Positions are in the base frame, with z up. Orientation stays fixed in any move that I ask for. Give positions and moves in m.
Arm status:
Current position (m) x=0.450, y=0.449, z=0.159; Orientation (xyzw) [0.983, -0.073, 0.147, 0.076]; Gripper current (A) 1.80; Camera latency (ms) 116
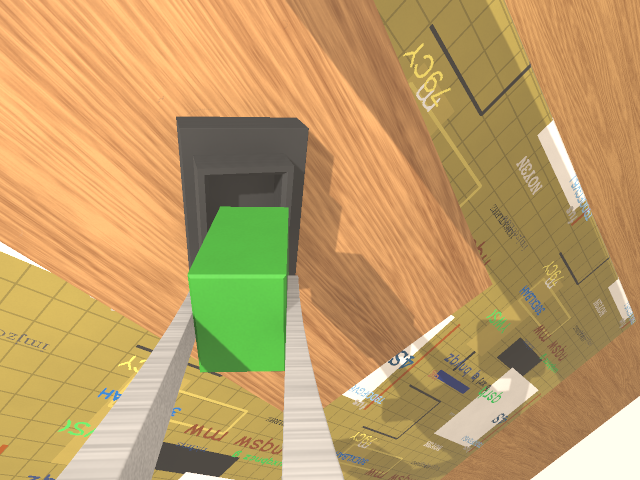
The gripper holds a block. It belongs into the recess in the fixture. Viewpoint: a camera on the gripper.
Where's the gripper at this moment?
x=0.450, y=0.449, z=0.159

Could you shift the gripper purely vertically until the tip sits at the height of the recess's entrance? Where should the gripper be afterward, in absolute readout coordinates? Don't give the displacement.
x=0.450, y=0.449, z=0.140

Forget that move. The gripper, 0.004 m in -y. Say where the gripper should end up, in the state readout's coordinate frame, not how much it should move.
x=0.450, y=0.445, z=0.159
